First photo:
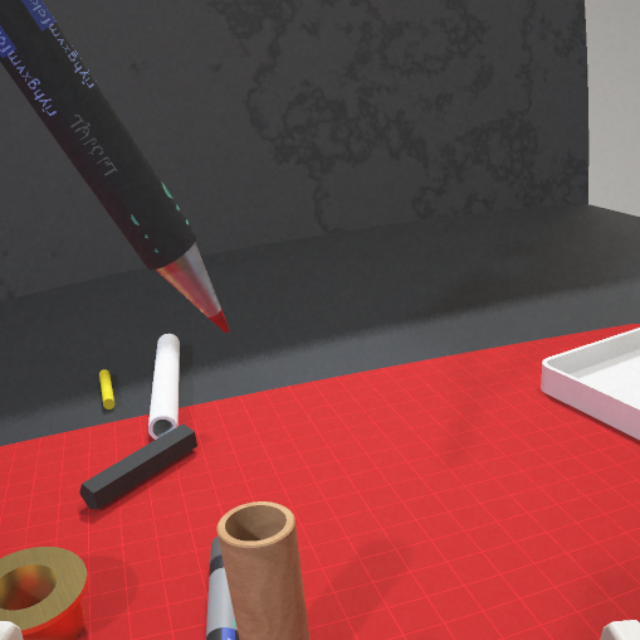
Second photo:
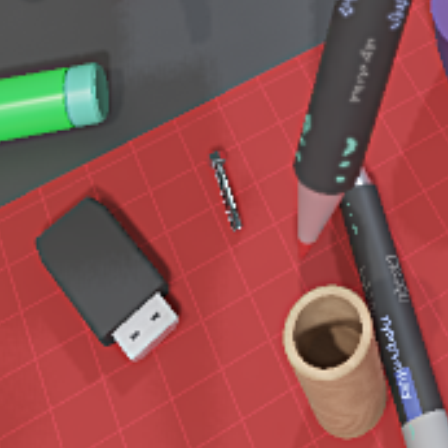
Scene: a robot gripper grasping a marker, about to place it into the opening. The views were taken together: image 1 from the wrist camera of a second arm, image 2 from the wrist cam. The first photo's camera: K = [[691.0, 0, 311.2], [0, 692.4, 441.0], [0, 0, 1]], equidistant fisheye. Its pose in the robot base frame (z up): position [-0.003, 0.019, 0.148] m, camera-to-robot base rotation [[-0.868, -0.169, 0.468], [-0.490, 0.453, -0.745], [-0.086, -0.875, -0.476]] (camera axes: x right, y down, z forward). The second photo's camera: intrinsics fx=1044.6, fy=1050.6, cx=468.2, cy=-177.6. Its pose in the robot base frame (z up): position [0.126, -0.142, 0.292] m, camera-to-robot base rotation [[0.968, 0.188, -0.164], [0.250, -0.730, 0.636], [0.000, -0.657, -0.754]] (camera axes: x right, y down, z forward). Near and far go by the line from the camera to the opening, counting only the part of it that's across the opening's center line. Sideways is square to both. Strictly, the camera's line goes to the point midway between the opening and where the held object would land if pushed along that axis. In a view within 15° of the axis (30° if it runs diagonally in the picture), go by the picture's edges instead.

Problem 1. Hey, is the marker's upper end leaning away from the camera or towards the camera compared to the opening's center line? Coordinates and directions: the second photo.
Away

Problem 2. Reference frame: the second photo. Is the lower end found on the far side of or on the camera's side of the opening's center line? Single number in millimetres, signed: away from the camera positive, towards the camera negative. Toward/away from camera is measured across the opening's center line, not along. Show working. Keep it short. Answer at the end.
The second photo: lower end at [301, 256], opening at [327, 331]
The first photo: lower end at [227, 330], opening at [255, 522]
Let g be the gap along the axis, d the offset away from the second photo's camera, and s the offset to the right in the second photo
s ≈ -0.1 mm
In the second photo it looks 12.9 mm out along the axis: 0.29 g + 0.96 d = 12.9
In the first photo it looks 39.5 mm out along the axis: 0.82 g - 0.57 d - 0.01 s = 39.5
Solving: g = 47.5 mm, d = -0.9 mm
So: -0.9

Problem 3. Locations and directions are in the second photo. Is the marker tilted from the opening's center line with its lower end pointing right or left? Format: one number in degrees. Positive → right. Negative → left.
-23
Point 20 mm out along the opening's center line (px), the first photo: [244, 448]
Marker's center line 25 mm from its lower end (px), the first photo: [162, 236]
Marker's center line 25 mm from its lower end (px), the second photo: [330, 154]
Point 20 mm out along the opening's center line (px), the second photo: [317, 301]
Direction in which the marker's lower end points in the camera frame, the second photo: [-0.26, 0.86, 0.44]
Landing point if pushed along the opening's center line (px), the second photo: [328, 334]
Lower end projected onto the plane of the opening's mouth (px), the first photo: [255, 520]

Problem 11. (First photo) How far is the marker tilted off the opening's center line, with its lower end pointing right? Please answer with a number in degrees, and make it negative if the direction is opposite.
+23

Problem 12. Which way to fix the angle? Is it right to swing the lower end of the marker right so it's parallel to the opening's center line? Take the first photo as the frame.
No
